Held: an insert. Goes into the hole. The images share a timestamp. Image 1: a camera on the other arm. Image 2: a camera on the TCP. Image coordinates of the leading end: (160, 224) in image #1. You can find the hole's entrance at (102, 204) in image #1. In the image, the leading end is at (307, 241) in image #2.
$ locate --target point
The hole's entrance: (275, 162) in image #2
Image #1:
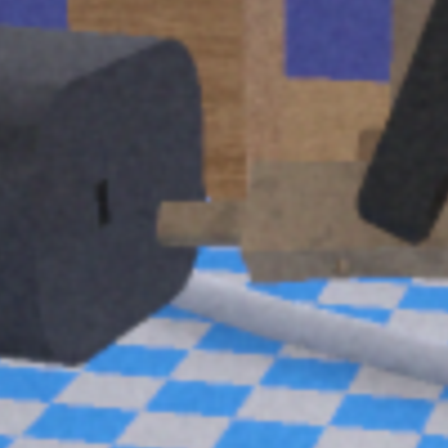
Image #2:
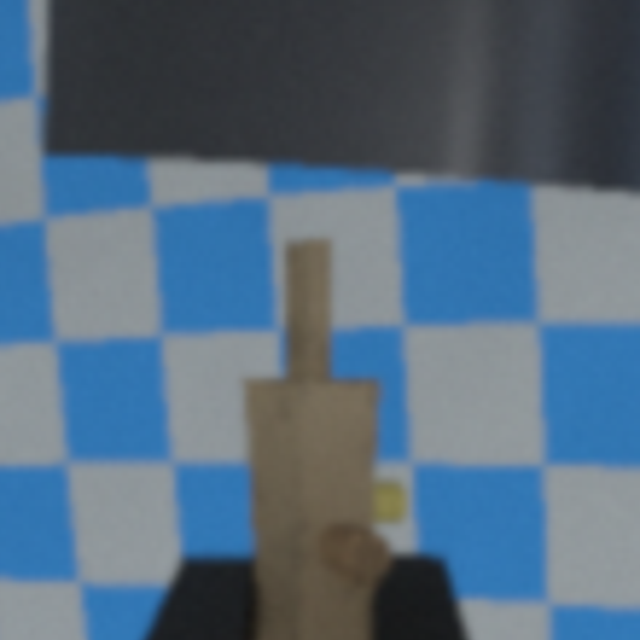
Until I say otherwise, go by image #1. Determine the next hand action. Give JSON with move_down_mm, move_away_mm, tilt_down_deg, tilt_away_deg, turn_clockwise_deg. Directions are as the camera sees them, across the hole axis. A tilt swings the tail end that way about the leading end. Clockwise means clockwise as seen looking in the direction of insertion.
{"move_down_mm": -1.2, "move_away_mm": -2.2, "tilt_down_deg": 7, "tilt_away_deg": -5, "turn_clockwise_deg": -48}
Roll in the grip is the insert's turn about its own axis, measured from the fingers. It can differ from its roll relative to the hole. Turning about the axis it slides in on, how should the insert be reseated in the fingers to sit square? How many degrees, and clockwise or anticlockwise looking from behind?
27 degrees anticlockwise
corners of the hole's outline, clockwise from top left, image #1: (96, 183), (107, 178), (109, 223), (98, 230)
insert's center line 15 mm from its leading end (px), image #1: (316, 221)
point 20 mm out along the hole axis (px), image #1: (304, 225)
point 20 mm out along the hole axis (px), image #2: (258, 466)
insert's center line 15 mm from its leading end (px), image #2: (310, 470)
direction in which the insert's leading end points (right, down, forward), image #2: [-0.01, -0.97, -0.24]
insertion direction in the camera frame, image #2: [0.06, -0.93, -0.36]
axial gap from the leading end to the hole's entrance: 5.0 mm
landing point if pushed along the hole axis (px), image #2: (312, 164)
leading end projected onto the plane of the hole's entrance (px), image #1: (112, 218)
